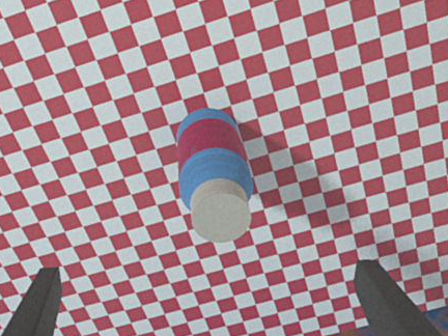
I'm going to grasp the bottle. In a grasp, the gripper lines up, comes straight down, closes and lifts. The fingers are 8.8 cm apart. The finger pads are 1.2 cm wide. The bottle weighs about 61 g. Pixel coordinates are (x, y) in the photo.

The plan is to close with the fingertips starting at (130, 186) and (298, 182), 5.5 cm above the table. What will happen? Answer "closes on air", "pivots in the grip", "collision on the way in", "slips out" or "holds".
holds
